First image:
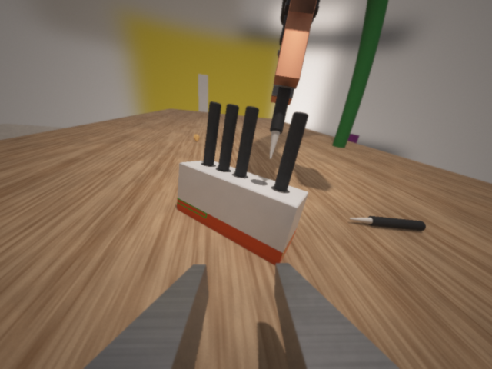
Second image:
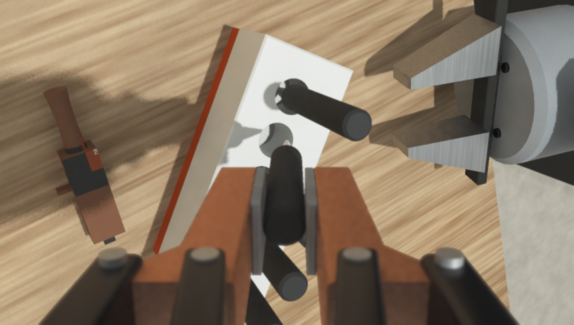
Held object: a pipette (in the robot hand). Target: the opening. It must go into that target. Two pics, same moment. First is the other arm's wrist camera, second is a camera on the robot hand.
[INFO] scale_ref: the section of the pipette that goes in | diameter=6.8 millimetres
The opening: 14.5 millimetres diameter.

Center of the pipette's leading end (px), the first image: (270, 158)
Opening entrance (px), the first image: (259, 182)
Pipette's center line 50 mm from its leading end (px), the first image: (282, 98)
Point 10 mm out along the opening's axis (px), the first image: (261, 170)
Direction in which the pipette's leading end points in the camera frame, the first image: [-0.21, 0.98, -0.05]
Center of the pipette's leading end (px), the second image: (286, 141)
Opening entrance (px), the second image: (276, 140)
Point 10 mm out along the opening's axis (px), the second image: (285, 146)
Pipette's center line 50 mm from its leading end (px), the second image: (285, 189)
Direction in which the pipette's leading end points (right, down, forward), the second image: [0.00, -0.29, 0.96]
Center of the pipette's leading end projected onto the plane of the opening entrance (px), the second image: (268, 129)
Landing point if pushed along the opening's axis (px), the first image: (264, 182)
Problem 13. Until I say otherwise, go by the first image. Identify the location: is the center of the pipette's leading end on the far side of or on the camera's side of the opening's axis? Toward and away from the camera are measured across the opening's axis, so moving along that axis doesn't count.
Far side
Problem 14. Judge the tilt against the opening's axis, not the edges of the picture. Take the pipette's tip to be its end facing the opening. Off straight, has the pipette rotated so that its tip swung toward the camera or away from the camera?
Toward the camera
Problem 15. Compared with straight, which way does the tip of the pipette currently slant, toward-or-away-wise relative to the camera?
Toward the camera
